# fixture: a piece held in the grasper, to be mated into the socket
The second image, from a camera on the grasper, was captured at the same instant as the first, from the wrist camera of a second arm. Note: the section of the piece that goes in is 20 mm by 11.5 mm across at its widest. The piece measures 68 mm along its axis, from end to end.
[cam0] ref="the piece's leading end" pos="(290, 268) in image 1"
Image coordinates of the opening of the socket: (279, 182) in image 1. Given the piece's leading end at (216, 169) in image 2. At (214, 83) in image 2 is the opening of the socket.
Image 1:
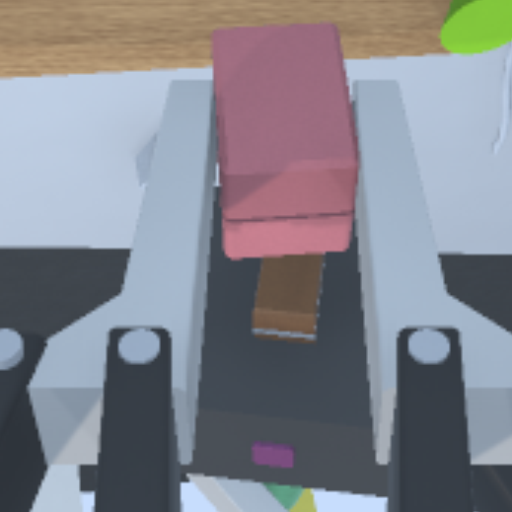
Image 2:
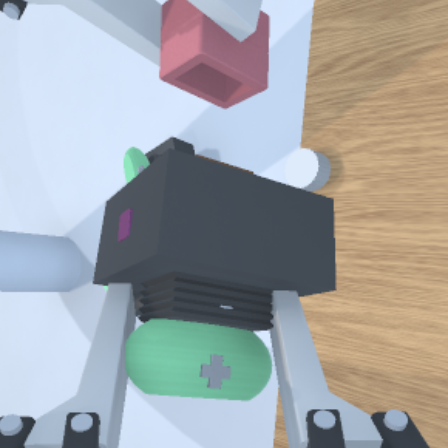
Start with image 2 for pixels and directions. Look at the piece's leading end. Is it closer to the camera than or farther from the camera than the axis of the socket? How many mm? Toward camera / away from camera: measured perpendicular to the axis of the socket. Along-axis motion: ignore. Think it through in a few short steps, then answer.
Image 2: tip at (216, 169), socket at (214, 83)
Image 1: tip at (290, 268), socket at (279, 182)
Let g be the gap along the axis, d the offset away from image 2's camera, and s the offset to the right in image 2
s ≈ 1.4 mm
In image 2 it looks 23.2 mm out along the axis: 0.88 g + 0.47 d = 23.2
In image 1 it looks 2.6 mm across the axis (right is positive): -0.82 d + 0.57 s = 2.6
Solving: g = 27.5 mm, d = -2.2 mm
Answer: 2.2 mm closer

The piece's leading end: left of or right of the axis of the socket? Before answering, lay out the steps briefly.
Tip at (216, 169), socket at (214, 83)
Gap along the axis ≈ 27.6 mm
Pushed straight in, it lands at (218, 80)
Its miss has a component of 4.5 px right
Scale that way ≈ 3.28 px/mm
Offset = 4.5 / 3.28 = 1.4 mm
Answer: right

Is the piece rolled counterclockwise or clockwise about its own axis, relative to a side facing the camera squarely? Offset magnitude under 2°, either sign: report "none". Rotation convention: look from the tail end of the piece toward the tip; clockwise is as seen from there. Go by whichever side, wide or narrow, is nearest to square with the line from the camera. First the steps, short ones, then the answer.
Across its tip, its midline runs from (188, 160) to (242, 177)
Square to the camera, that would run from (184, 167) to (248, 171)
So it's rolled about 29° clockwise
Answer: clockwise

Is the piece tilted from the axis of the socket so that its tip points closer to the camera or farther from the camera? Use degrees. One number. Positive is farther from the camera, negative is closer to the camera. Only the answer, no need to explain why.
3

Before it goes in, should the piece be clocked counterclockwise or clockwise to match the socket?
clockwise

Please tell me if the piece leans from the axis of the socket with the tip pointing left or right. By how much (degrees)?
2° right

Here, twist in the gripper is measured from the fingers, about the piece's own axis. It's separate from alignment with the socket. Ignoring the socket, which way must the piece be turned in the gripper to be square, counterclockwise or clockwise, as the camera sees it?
It must be turned counterclockwise in the gripper.

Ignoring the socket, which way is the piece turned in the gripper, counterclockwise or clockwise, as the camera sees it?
It's turned clockwise in the gripper.

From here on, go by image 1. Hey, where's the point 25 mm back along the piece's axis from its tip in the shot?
(290, 336)

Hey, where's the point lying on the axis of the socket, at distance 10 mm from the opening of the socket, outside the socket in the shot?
(278, 215)

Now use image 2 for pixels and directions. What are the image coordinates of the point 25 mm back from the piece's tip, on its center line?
(210, 250)

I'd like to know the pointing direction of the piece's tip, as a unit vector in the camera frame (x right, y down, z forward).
[0.07, -0.99, 0.12]

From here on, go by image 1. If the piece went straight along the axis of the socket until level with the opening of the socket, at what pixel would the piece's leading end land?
(295, 184)

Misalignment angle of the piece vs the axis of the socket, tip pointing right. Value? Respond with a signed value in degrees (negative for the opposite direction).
-1

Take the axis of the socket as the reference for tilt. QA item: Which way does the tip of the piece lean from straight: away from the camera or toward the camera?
The tip leans 4° away from the camera.

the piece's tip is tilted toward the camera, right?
no
